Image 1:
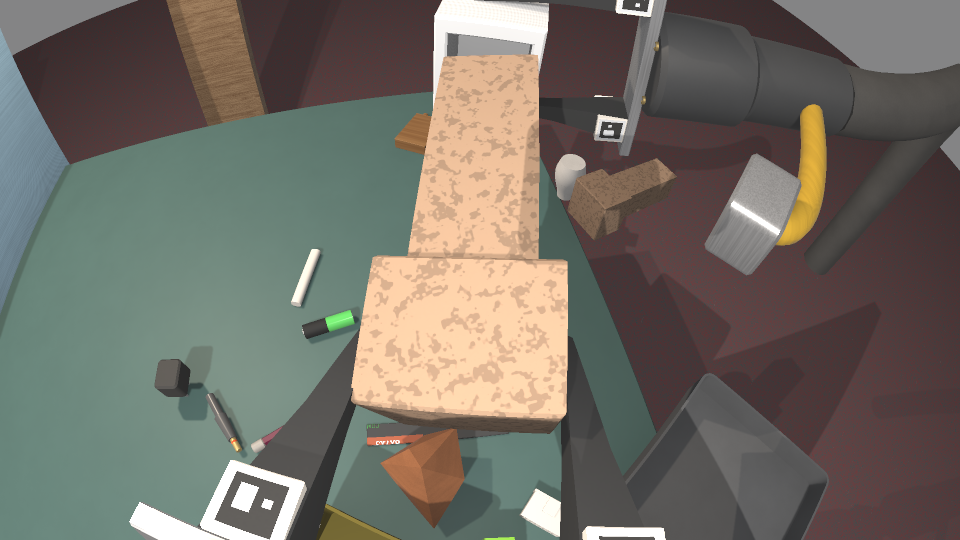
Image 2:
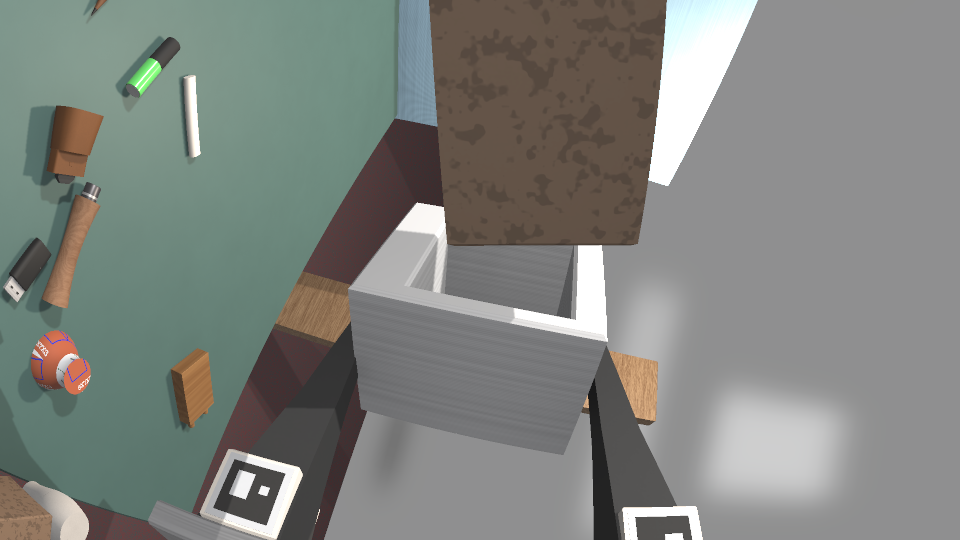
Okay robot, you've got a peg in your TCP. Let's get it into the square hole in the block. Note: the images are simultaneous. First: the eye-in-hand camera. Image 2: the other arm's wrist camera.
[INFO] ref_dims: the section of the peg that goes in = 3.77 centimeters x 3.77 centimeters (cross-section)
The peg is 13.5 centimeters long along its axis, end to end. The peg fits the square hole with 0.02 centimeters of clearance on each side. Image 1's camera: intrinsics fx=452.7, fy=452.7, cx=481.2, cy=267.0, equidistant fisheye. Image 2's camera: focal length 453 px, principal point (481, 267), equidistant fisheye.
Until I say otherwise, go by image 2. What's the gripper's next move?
Tilt the peg's back end 7° right and 4° farther from the camera, pivoting on its tip. Roll it 9° clockwise, as seen from its back end. Move the peg 6.4 mm left and 5.7 mm farther from the camera. Then guide it straight in.

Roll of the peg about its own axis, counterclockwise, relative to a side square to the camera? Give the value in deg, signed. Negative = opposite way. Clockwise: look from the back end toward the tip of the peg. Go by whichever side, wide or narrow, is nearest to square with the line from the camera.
5

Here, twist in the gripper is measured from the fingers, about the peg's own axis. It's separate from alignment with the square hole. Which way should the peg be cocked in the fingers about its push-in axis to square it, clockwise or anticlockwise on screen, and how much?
clockwise, 9°

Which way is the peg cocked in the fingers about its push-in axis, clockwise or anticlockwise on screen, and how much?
anticlockwise, 9°

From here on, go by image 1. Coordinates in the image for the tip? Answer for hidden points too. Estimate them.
(493, 87)

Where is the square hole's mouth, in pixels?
(485, 73)

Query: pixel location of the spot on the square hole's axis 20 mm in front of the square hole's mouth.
(480, 98)

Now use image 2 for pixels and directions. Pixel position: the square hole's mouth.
(502, 258)

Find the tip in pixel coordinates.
(537, 204)

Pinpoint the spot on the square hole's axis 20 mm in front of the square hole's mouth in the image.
(512, 188)

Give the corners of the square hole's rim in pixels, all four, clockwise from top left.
(450, 215), (574, 238), (571, 316), (409, 284)

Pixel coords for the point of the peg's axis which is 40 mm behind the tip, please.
(540, 27)

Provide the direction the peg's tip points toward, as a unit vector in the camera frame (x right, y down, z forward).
[0.03, 0.81, 0.58]

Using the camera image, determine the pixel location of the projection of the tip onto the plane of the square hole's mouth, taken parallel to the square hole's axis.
(525, 274)

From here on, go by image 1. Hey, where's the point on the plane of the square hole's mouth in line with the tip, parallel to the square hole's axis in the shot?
(498, 63)
